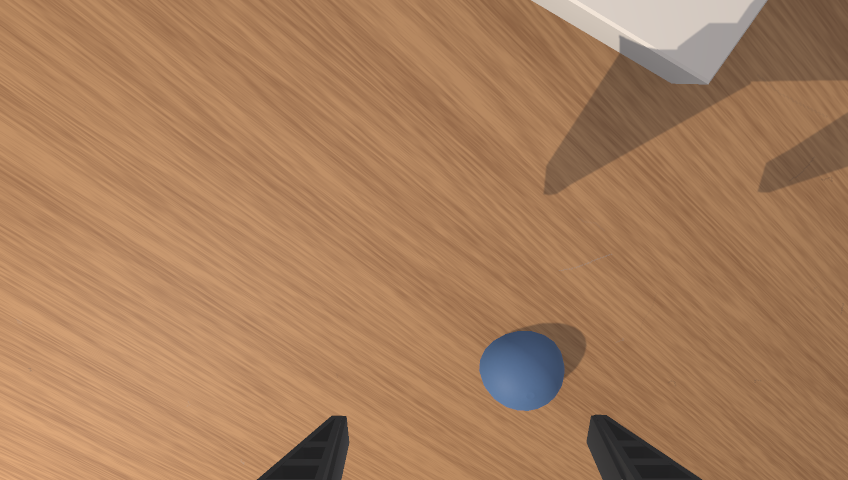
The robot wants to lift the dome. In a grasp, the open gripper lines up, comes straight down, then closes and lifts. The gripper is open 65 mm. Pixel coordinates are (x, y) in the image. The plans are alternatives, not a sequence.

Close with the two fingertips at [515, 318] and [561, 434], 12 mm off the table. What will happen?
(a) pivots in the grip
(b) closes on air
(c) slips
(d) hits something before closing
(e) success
c

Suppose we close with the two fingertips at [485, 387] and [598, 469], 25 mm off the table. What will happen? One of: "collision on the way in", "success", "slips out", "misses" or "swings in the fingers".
misses
